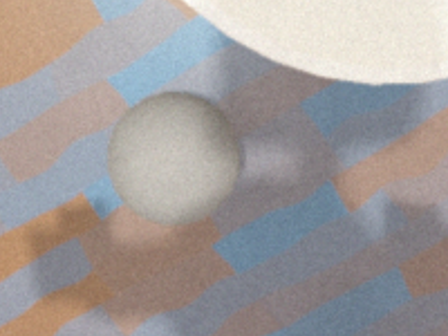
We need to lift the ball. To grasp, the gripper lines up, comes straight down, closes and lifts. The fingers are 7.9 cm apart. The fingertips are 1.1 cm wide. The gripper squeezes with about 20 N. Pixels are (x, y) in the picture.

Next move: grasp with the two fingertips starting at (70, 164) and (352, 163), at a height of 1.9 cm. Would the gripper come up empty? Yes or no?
No
